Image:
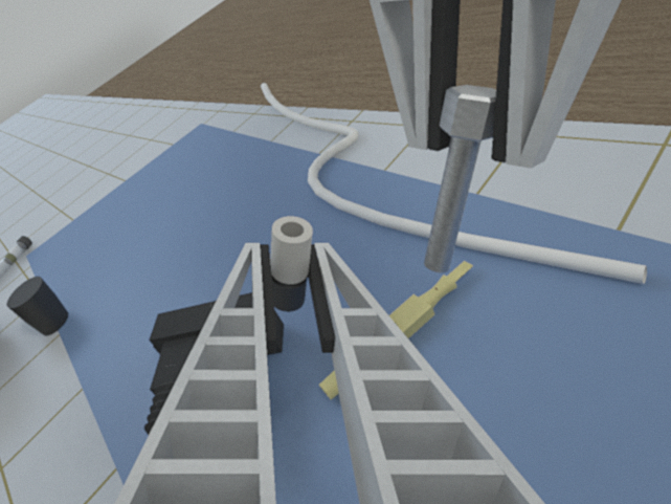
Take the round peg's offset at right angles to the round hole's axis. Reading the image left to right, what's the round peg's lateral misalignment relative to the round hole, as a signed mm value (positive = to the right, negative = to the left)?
+28.8 mm

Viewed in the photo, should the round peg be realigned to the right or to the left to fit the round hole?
Left

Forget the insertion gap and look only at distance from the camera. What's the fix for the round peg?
Move it away from the camera.

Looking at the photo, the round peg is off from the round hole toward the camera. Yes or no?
Yes

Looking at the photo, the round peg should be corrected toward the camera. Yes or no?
No

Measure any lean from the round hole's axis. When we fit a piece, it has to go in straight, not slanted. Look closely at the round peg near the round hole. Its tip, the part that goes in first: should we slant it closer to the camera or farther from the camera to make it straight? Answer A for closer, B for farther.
B

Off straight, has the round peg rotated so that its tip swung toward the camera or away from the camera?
Toward the camera

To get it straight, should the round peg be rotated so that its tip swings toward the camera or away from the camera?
Away from the camera
